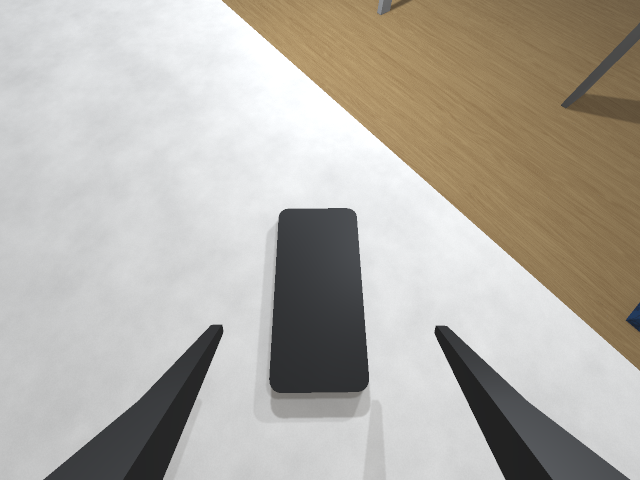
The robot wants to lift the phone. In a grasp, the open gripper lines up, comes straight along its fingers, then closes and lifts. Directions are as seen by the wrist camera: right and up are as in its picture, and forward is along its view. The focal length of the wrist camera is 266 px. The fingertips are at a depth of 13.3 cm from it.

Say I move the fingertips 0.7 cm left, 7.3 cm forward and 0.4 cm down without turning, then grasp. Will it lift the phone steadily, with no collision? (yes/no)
yes

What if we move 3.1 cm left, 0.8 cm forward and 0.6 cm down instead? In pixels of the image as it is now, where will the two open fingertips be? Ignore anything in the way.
[171, 333] and [370, 334]

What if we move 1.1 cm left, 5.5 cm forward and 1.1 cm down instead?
[236, 317] and [385, 318]
